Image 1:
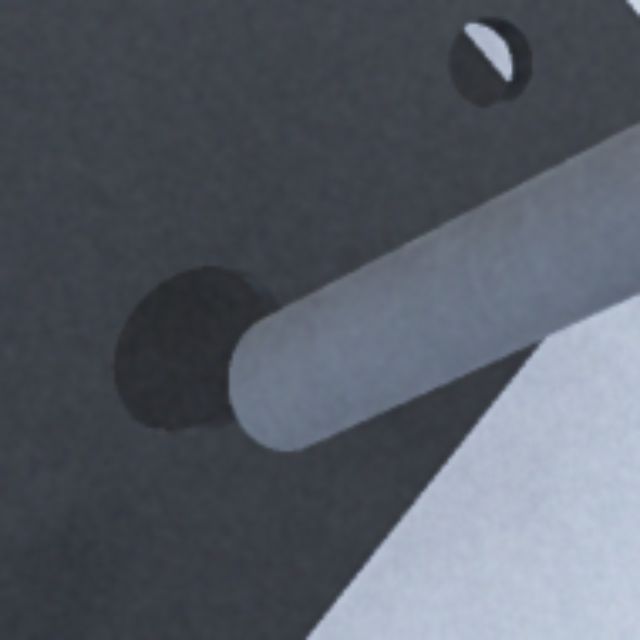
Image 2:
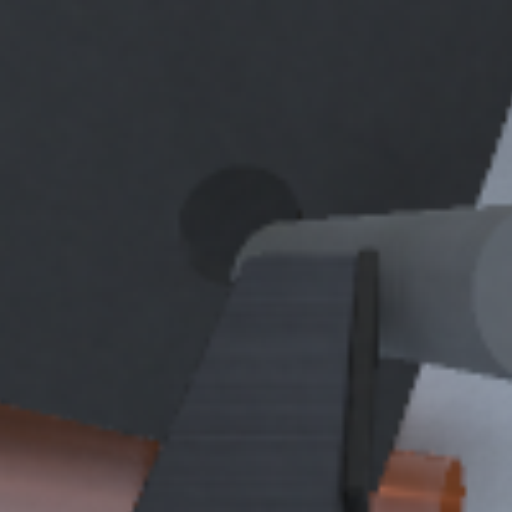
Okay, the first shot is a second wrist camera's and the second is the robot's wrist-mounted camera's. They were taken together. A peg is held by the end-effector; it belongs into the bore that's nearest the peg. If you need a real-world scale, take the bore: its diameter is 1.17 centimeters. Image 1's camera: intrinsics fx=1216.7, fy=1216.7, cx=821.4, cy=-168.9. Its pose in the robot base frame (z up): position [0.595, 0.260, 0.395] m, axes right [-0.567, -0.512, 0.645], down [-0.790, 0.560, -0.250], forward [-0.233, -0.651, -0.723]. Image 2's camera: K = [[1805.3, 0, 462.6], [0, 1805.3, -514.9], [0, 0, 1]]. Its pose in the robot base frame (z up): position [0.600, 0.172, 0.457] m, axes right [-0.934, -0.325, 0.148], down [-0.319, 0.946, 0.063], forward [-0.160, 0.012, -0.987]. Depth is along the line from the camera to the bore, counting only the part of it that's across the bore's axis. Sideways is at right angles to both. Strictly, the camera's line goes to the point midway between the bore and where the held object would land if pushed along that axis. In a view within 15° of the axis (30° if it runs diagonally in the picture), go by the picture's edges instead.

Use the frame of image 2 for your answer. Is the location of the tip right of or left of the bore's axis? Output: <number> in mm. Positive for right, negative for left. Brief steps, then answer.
Tip at (283, 277), bore at (240, 226)
Gap along the axis ≈ 9.8 mm
Pushed straight in, it lands at (278, 226)
Its miss has a component of 38.3 px right
Scale that way ≈ 10.74 px/mm
Offset = 38.3 / 10.74 = 3.6 mm
=> 3.6
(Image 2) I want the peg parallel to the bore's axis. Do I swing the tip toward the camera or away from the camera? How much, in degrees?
Toward, 25 degrees
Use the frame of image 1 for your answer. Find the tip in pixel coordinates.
(288, 380)
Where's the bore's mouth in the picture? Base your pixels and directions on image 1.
(202, 349)
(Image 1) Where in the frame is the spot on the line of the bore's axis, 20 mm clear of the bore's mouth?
(292, 367)
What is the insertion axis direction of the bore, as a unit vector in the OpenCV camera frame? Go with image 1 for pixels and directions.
[-0.64, 0.25, 0.72]
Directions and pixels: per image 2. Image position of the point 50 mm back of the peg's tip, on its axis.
(434, 286)
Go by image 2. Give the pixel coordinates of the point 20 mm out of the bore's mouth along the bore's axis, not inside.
(246, 339)
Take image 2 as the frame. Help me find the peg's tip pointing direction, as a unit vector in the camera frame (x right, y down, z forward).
[-0.28, 0.38, 0.88]
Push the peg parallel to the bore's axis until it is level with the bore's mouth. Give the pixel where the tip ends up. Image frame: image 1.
(245, 370)
